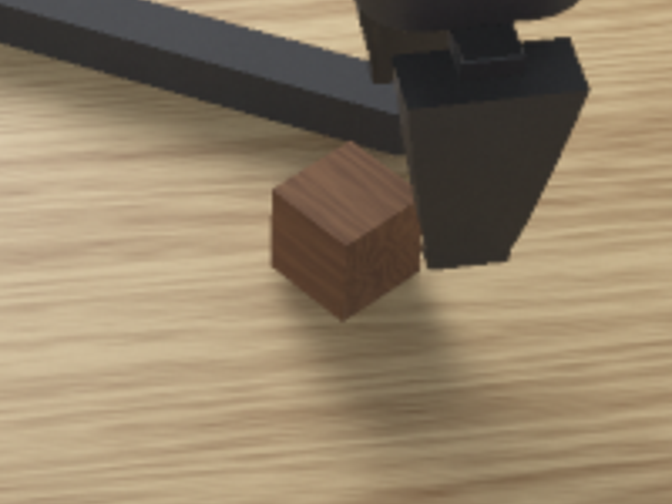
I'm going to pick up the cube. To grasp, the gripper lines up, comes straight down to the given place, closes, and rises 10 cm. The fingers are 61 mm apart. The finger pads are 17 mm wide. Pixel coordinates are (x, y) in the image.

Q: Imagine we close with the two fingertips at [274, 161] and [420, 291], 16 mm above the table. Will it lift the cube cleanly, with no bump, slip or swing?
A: Yes
